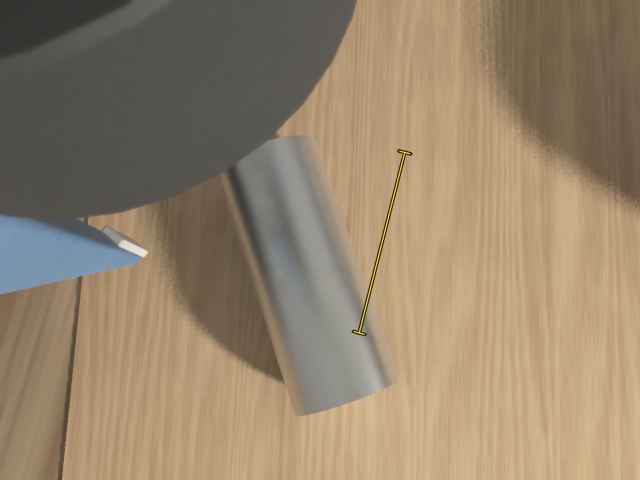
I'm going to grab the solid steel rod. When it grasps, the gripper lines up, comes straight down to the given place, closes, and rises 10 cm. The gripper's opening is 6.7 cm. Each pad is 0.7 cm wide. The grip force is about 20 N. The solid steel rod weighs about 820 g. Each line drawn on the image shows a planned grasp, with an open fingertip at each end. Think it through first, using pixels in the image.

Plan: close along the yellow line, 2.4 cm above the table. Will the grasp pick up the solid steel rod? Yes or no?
Open fingertips: (359, 332) and (404, 152)
Way in: a finger hits the solid steel rod at (351, 342).
Answer: No
